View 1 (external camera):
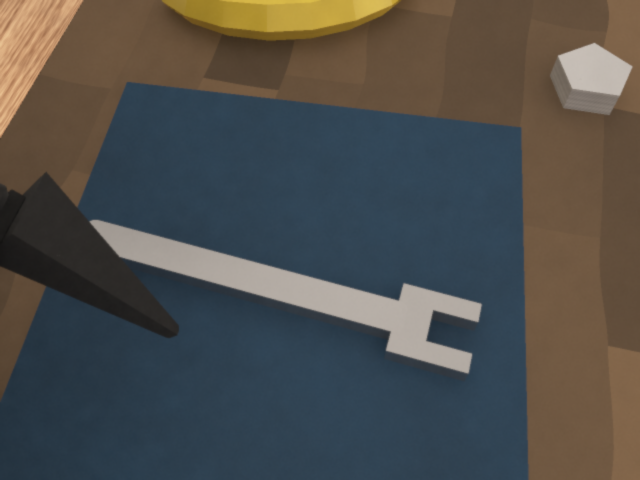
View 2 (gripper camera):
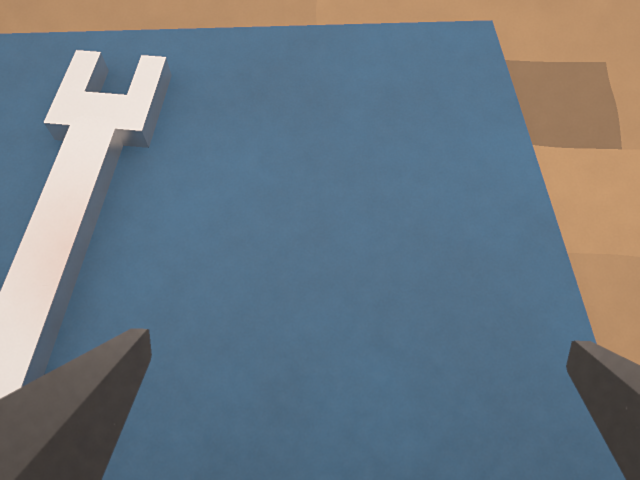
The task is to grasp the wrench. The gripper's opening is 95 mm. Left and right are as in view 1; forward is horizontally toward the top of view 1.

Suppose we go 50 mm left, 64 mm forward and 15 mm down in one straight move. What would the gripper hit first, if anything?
Nothing
